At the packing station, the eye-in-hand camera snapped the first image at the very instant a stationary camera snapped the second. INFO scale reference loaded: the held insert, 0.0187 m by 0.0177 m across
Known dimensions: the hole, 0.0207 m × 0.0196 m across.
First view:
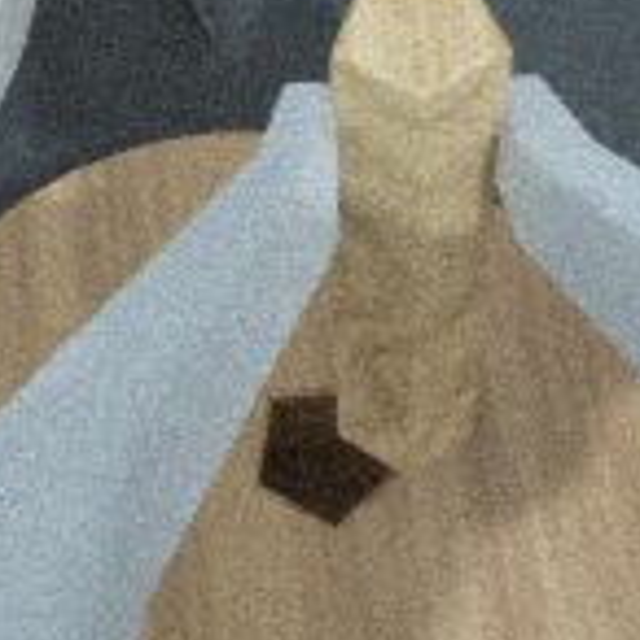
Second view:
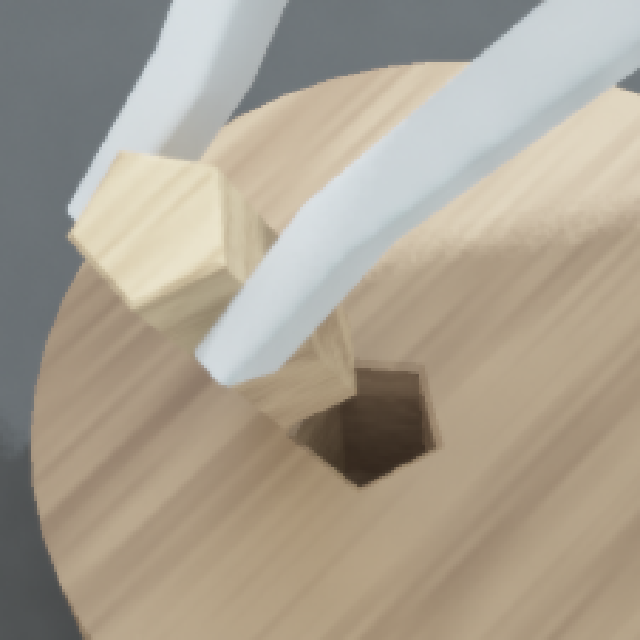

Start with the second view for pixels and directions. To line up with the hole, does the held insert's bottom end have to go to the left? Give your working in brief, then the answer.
Lower end at (299, 363), hole at (367, 418)
Gap along the axis ≈ 7.1 mm
Pushed straight in, it lands at (304, 386)
Its miss has a component of 58.4 px to the left
Scale that way ≈ 6.88 px/mm
Offset = 58.4 / 6.88 = 8.5 mm
Answer: No
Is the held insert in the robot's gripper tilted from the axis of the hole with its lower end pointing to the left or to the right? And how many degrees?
Right, 10 degrees
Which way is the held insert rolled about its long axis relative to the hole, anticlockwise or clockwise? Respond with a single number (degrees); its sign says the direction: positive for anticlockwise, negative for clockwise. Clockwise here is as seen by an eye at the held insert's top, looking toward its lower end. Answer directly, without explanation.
-8
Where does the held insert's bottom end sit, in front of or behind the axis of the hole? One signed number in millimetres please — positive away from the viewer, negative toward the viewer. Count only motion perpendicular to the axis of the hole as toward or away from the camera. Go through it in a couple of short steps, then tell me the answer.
The second view: lower end at (299, 363), hole at (367, 418)
The first view: lower end at (402, 417), hole at (325, 451)
Let g be the gap along the axis, d the offset away from the second view's camera, and s the offset to the right in the second view
s ≈ -8.5 mm
In the second view it looks 9.1 mm out along the axis: 0.47 g + 0.88 d + 0.02 s = 9.1
In the first view it looks 6.9 mm across the axis (right is positive): 1.0 d - 0.01 s = 6.9
Solving: g = 7.0 mm, d = 6.8 mm
Answer: 6.8
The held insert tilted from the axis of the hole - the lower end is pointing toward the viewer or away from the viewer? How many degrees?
Away, 16 degrees
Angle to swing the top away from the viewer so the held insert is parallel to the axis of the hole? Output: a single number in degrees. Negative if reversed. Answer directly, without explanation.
16
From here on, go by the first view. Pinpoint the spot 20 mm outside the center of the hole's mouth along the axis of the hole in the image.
(345, 417)
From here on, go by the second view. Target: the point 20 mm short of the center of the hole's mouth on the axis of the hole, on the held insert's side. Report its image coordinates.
(359, 351)
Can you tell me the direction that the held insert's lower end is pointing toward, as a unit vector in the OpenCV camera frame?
[0.13, 0.16, 0.98]
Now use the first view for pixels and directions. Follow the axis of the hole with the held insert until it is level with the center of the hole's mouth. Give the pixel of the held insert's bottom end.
(394, 429)
